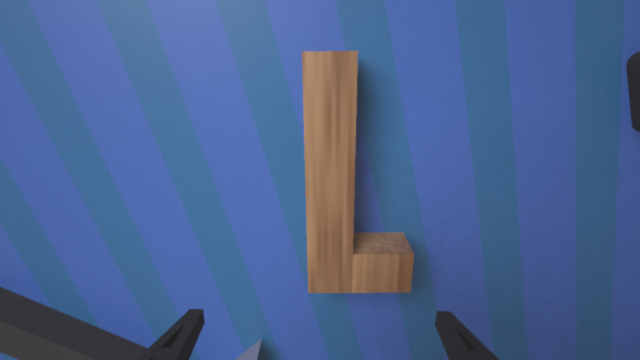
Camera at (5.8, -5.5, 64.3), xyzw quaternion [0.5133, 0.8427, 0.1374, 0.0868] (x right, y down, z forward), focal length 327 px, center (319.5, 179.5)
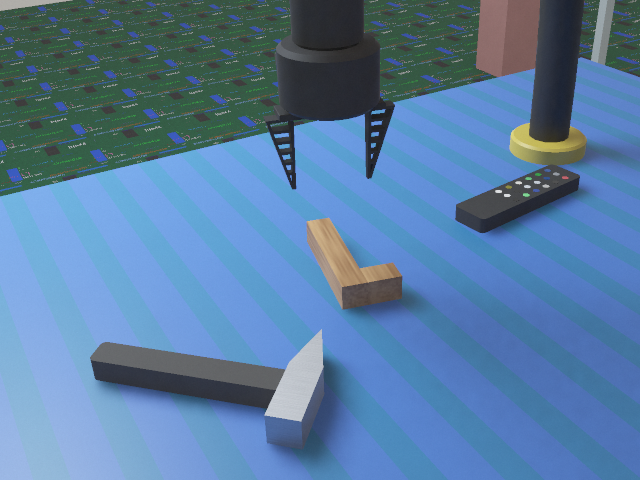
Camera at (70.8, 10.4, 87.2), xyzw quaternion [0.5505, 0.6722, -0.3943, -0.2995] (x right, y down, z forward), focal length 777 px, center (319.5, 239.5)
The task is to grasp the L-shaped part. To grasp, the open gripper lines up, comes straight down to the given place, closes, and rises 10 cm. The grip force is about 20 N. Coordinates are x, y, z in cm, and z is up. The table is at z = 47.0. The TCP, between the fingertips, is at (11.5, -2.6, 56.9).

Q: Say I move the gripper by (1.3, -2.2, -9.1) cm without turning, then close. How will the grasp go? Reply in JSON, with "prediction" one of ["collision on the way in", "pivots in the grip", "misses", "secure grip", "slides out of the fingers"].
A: {"prediction": "collision on the way in"}

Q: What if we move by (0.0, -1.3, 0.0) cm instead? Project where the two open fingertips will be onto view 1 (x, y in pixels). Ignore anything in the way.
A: (157, 297) and (394, 299)
